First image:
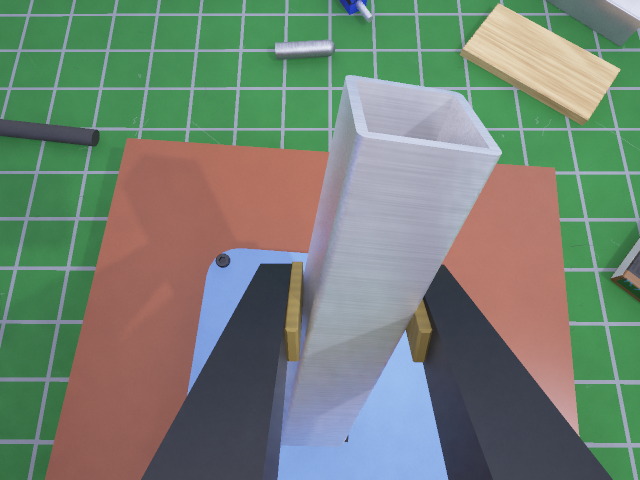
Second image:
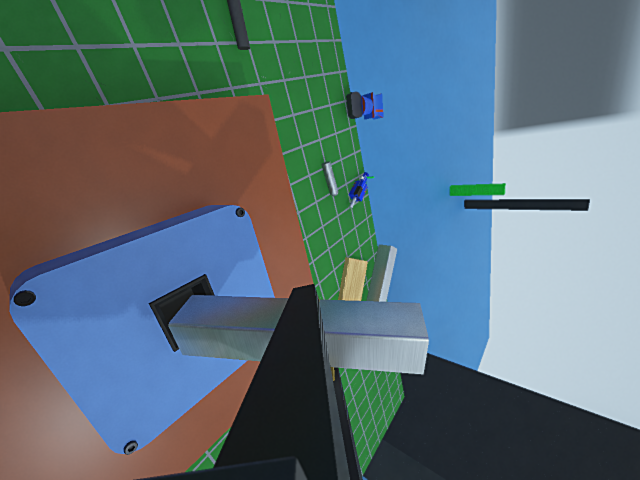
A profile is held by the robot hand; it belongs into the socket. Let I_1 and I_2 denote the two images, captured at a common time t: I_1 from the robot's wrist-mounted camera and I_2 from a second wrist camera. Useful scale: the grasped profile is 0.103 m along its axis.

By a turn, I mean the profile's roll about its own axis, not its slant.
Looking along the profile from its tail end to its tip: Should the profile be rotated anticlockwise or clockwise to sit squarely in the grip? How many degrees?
clockwise, 2.6°
